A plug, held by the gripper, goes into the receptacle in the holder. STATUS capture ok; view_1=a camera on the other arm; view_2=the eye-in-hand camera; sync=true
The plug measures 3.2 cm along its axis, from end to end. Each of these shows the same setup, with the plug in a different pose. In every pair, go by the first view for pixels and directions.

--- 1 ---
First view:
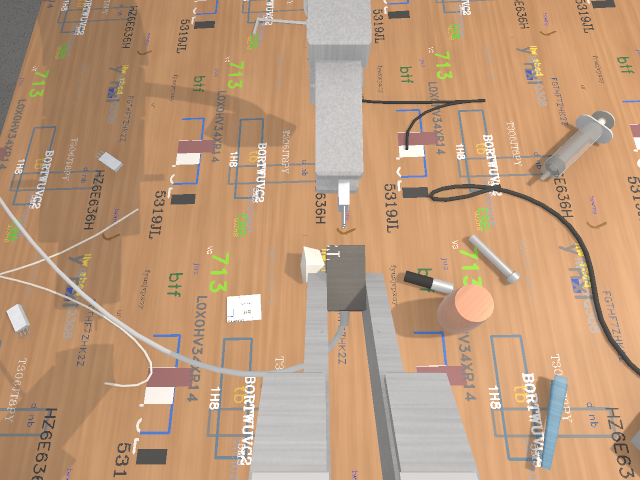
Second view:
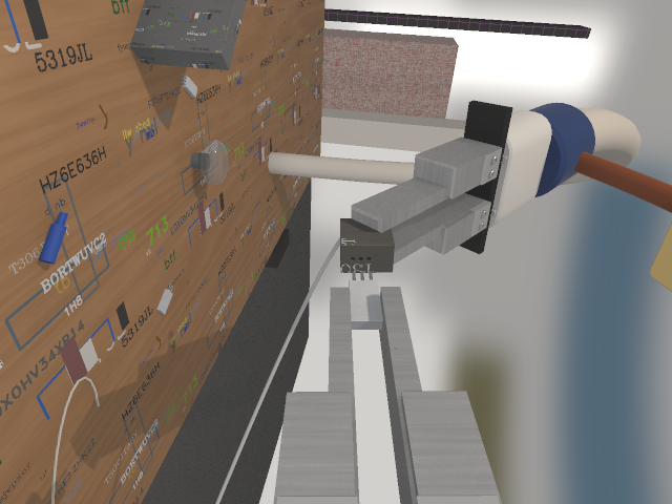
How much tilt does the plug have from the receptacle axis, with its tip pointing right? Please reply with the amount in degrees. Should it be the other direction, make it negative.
0
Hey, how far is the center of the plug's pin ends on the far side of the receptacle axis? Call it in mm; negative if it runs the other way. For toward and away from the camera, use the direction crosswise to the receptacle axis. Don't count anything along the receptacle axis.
0
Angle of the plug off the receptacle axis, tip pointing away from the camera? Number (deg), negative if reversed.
0
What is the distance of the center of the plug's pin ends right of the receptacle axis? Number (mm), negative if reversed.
0
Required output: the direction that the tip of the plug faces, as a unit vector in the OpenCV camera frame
[0.00, 0.98, -0.19]

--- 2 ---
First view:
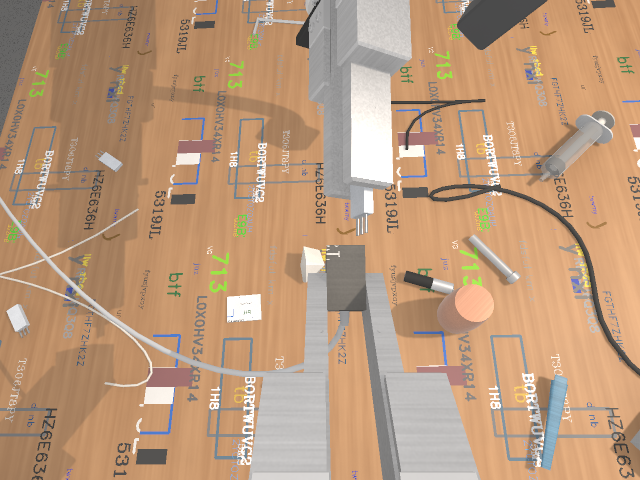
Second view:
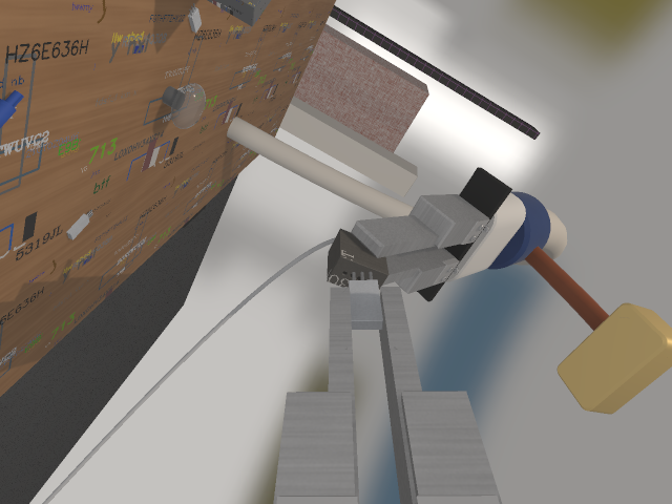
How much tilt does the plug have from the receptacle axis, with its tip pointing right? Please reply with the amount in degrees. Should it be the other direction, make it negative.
0
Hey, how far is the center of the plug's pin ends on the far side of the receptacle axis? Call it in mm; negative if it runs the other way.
0
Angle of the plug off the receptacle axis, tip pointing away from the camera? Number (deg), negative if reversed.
0
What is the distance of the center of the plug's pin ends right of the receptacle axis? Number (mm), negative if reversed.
8
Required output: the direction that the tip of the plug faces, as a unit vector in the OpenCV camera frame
[-0.01, 0.98, -0.19]
